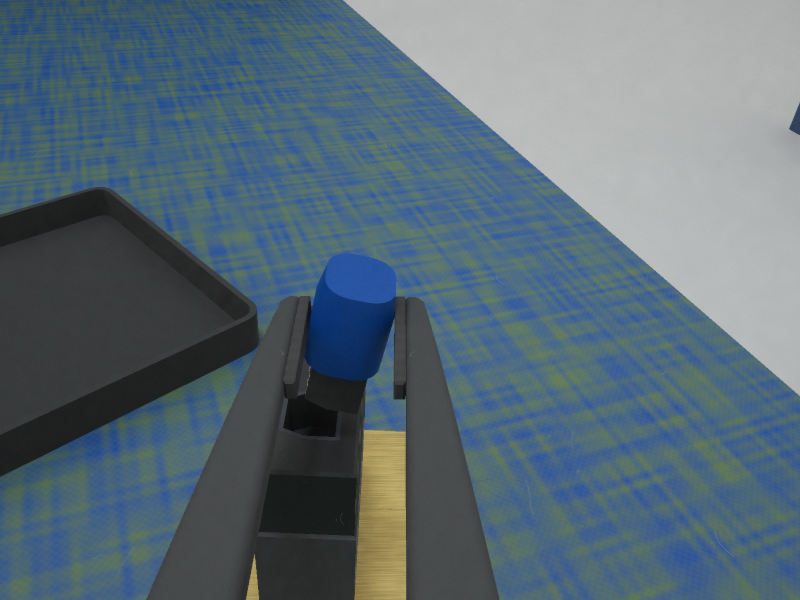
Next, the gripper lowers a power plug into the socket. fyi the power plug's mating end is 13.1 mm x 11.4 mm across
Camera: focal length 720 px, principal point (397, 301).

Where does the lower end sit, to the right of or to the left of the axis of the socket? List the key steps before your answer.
Lower end at (332, 389), socket at (311, 413)
Gap along the axis ≈ 8.3 mm
Pushed straight in, it lands at (332, 416)
Its miss has a component of 21.0 px to the right
Scale that way ≈ 4.48 px/mm
Offset = 21.0 / 4.48 = 4.7 mm
Answer: right
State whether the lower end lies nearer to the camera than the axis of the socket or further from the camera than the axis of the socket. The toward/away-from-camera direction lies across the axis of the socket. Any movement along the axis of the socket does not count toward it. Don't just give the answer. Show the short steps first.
Lower end at (332, 389), socket at (311, 413)
Gap along the axis ≈ 8.3 mm
Pushed straight in, it lands at (332, 416)
Its miss has a component of 2.7 px nearer to the camera
Scale that way ≈ 3.21 px/mm
Offset = 2.7 / 3.21 = 0.8 mm
Answer: nearer
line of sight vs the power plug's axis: 47 degrees
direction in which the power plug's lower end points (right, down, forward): [-0.23, 0.78, 0.58]
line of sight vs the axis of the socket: 45 degrees
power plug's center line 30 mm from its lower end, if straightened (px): (333, 275)
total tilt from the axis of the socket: 10 degrees
